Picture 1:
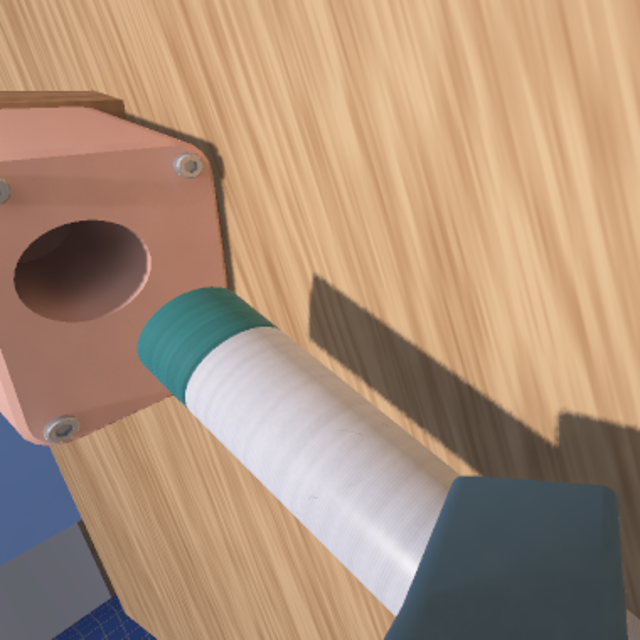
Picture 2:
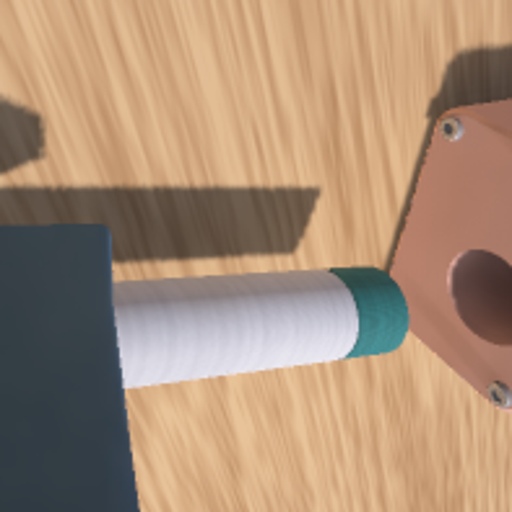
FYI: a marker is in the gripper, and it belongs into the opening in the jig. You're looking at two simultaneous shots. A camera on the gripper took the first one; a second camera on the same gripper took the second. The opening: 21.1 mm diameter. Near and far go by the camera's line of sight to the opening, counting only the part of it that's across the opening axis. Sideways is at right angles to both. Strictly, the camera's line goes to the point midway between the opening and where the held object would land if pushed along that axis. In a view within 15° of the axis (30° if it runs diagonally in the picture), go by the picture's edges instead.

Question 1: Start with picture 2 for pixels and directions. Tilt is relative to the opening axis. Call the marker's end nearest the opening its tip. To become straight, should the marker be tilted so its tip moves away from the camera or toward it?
It should be tilted so its tip moves toward the camera.
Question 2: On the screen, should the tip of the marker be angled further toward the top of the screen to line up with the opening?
Yes
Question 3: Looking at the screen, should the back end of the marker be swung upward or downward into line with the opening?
downward
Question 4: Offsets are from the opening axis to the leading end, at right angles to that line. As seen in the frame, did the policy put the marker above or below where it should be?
Above
